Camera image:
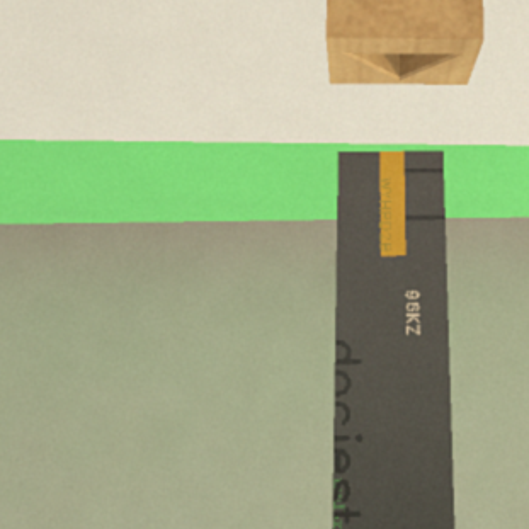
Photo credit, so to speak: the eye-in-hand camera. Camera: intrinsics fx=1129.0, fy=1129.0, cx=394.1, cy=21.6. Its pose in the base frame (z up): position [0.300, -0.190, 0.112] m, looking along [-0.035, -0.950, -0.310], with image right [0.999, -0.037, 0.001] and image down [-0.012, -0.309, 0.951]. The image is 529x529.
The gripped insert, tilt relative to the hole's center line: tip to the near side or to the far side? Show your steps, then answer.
If it were straight, the gripped insert would be seen about 79° from end-on
It's seen about 70° from end-on
Its tail end leans 79 - 70 = 9° to the near side, so its tip points to the far side
So: Far side
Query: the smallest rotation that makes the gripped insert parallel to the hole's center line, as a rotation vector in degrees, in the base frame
[9, -1, 0]
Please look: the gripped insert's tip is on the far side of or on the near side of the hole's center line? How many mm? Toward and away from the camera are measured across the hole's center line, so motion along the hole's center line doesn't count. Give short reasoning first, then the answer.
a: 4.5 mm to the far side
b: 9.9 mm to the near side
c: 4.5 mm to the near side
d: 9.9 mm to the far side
Tip at (390, 161), hole at (401, 63)
Gap along the axis ≈ 10.4 mm
Pushed straight in, it lands at (390, 73)
Its miss has a component of 10.6 px to the far side
Scale that way ≈ 2.35 px/mm
Offset = 10.6 / 2.35 = 4.5 mm
So: a
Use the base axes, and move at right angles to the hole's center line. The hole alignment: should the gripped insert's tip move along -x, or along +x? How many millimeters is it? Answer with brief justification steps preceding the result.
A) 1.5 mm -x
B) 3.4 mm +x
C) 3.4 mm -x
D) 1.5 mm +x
Move right ≈ 1.3 mm, along [1.00, -0.04, 0.00]
Move to the far side ≈ -4.5 mm, along [-0.04, -1.00, 0.00]
x: 1.3 × 1.0 + -4.5 × -0.04 = 1.5 mm
So: D
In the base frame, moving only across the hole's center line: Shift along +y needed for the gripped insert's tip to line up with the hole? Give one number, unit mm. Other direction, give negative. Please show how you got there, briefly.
Move right ≈ 1.3 mm, along [1.00, -0.04, 0.00]
Move to the far side ≈ -4.5 mm, along [-0.04, -1.00, 0.00]
y: 1.3 × -0.04 + -4.5 × -1.0 = 4.4 mm
So: 4.4
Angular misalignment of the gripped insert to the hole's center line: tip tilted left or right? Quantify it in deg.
0°
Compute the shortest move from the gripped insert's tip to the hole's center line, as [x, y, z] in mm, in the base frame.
[1.4, 4.5, 0.0]
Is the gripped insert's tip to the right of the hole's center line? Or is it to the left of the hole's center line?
Left
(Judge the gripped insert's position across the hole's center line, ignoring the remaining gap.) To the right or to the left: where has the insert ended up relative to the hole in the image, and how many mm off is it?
To the left, 1.3 mm
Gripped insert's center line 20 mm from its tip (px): (392, 339)
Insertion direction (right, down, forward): [0.00, -0.95, 0.31]
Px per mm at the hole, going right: 8.8
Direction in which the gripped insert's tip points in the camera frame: [-0.01, -0.89, 0.46]
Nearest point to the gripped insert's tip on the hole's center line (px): (402, 153)
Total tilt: 9°
